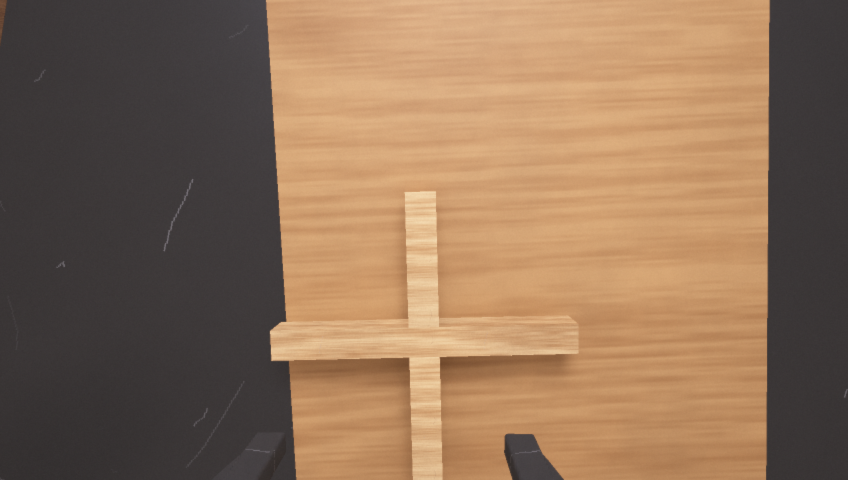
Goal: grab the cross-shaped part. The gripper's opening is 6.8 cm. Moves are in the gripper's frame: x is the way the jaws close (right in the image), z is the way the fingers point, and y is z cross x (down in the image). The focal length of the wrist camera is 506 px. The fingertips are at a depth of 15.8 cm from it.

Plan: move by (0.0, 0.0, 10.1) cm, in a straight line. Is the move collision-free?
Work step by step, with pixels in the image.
Path of the gripper's tip: (394, 443) to (407, 349)
Height above the table: 13.1 cm to 3.0 cm
Nothing is in the way.
Answer: Yes.
